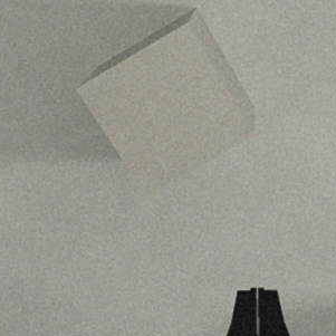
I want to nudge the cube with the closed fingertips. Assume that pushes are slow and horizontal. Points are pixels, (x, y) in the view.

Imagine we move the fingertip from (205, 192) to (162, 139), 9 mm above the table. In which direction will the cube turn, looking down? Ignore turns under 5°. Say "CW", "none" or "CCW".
CW

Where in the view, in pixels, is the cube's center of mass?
(172, 98)

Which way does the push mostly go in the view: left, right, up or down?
up
